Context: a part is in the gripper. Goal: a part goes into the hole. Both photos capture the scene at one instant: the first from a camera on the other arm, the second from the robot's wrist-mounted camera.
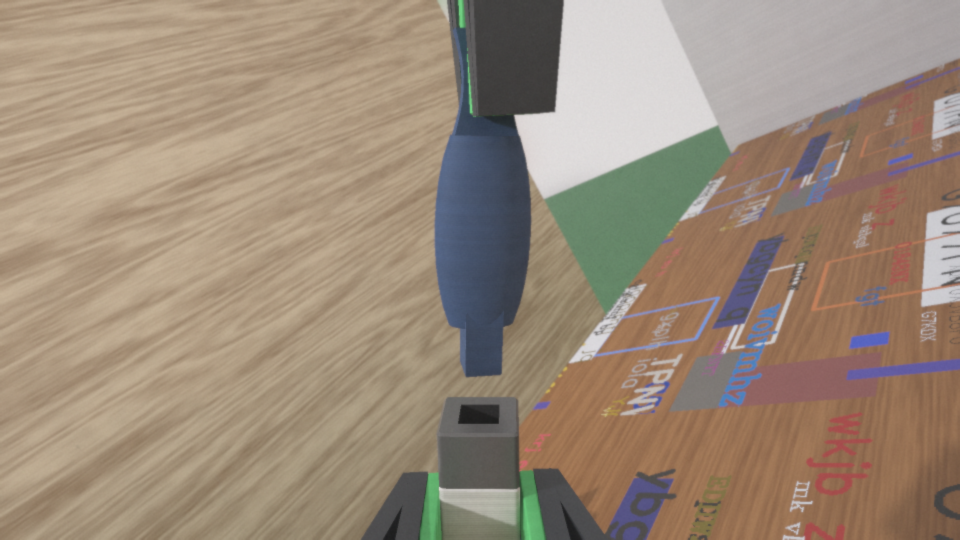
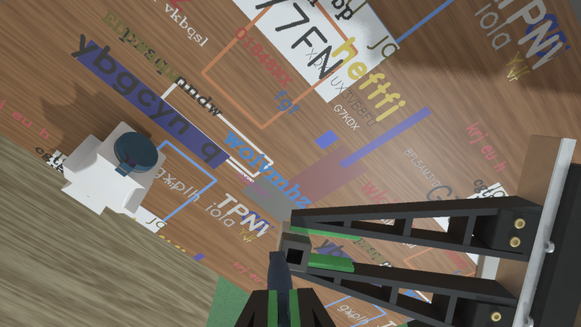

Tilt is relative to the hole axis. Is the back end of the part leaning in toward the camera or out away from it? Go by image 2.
toward
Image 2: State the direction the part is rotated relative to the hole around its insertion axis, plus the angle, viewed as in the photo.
counterclockwise, 13°
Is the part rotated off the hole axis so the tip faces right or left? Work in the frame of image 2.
Left
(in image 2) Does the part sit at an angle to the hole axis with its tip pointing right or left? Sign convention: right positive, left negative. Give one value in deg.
-2
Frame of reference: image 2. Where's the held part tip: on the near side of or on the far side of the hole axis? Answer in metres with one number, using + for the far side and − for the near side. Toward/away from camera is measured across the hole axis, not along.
-0.0019
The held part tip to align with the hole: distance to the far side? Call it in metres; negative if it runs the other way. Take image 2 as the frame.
+0.0019
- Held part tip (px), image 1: (480, 368)
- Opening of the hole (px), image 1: (479, 413)
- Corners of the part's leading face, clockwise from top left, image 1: (459, 362), (494, 360), (501, 375), (465, 377)
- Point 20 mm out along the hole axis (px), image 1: (475, 289)
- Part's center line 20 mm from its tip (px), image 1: (482, 250)
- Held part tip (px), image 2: (277, 258)
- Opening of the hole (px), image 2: (294, 256)
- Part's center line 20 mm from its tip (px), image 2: (279, 282)
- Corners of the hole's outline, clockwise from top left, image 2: (288, 247), (303, 250), (300, 265), (285, 262)
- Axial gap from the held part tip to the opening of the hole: 0.0043 m
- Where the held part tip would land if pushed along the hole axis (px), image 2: (277, 253)
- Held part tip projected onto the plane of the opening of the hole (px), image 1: (480, 392)
